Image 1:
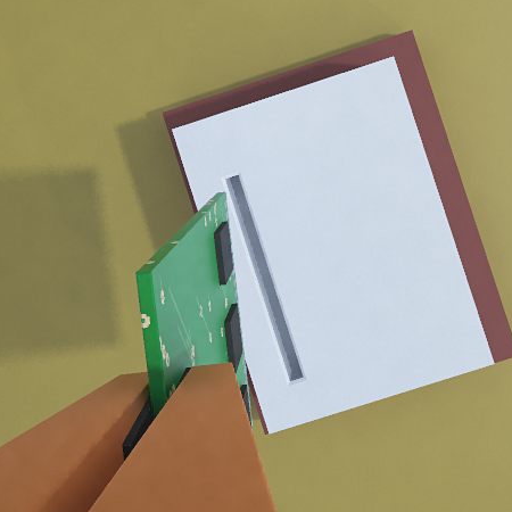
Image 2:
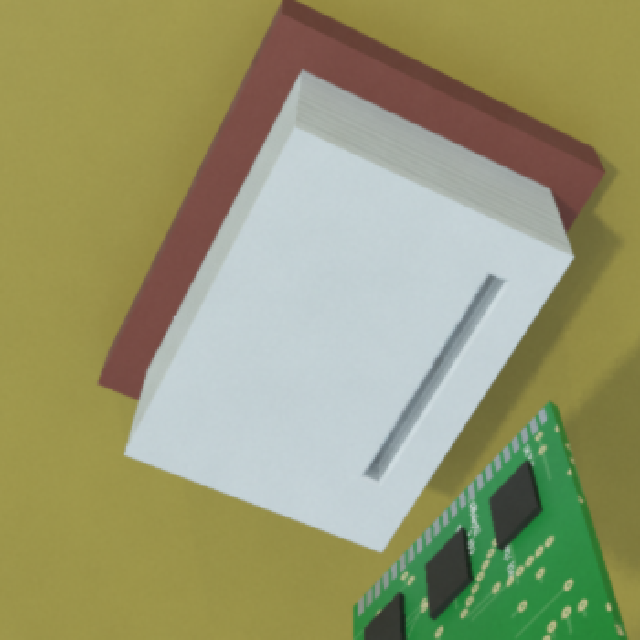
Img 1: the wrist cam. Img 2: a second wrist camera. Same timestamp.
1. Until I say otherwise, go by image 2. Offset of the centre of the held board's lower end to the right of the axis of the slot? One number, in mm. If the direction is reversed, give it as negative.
1.1

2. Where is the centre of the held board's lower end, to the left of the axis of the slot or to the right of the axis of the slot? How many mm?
Right, 1.1 mm
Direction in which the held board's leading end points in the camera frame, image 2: [-0.04, -0.33, 0.94]
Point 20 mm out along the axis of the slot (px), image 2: (439, 452)
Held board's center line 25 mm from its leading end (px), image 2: (465, 615)
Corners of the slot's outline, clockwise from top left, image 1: (224, 178), (237, 174), (303, 378), (289, 382)
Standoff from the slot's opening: 35.6 mm
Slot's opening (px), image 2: (432, 384)
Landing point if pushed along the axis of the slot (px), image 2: (437, 378)
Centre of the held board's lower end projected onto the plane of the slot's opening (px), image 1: (264, 285)
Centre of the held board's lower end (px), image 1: (236, 317)

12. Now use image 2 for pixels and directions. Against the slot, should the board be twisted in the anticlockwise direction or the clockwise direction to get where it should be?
anticlockwise

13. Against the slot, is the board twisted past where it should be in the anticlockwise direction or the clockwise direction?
clockwise
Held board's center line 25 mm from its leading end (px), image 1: (219, 362)
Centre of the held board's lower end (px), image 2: (452, 508)

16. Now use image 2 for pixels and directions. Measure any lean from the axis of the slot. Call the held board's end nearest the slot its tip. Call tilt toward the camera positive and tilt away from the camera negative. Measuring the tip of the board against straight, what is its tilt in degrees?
-6°

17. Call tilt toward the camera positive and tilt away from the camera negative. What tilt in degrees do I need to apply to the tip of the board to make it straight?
+6°
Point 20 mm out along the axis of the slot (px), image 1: (249, 293)
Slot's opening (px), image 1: (263, 278)
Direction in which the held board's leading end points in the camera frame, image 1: [-0.03, -0.05, 1.00]

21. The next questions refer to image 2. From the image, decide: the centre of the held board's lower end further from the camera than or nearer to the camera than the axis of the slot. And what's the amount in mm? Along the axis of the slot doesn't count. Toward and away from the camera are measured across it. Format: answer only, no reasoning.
Nearer, 1.2 mm

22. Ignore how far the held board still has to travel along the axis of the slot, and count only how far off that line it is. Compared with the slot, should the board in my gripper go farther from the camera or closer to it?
It should go farther from the camera.

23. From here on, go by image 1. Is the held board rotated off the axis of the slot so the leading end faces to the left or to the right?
Left

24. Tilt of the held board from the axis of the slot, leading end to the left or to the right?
Left
